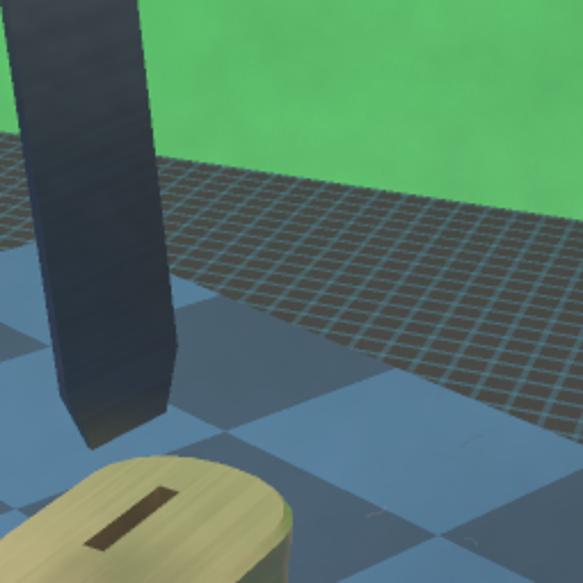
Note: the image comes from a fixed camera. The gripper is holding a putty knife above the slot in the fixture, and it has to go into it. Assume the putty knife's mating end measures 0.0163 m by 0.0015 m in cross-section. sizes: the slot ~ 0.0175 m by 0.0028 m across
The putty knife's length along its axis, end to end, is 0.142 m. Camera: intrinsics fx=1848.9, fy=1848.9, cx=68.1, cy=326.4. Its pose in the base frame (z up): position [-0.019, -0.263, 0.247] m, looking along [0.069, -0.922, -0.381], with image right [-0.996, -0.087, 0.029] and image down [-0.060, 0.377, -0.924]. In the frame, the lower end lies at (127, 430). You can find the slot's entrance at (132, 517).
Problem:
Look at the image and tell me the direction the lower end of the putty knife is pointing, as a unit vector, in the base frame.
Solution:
[-0.15, -0.10, -0.98]
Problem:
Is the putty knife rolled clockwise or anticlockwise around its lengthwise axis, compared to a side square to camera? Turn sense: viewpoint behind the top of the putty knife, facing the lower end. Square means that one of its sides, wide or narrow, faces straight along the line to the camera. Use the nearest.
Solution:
Anticlockwise
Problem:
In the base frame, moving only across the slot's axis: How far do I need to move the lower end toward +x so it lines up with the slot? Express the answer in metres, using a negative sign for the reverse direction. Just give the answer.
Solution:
-0.0012
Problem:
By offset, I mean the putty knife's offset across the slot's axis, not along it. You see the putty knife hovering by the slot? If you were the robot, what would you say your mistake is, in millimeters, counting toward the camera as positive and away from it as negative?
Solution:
-6.1 mm
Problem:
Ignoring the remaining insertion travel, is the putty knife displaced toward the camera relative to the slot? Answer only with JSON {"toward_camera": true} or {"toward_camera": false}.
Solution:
{"toward_camera": false}
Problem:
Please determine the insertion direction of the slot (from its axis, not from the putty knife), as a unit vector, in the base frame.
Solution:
[0.00, 0.00, -1.00]
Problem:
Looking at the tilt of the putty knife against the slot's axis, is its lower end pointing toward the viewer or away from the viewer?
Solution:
Away
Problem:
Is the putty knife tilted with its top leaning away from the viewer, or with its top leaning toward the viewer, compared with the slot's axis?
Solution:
Toward
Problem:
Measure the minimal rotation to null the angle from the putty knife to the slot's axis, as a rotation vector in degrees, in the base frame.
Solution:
[6, -9, 0]
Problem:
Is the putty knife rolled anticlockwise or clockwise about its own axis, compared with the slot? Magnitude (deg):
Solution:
21° clockwise
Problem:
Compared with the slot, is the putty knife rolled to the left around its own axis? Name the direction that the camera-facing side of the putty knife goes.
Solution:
Yes
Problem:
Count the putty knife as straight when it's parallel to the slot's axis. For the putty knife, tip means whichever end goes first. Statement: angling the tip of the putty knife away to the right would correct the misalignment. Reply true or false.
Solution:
false
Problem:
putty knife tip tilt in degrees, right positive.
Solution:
9
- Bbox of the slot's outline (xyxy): [82, 485, 180, 551]
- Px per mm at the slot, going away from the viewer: 4.1
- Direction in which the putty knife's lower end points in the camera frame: [0.13, 0.88, 0.46]
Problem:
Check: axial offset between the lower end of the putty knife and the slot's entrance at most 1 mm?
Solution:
No
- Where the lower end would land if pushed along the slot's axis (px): (124, 492)
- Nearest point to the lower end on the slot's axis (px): (135, 453)
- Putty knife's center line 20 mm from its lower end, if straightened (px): (135, 269)
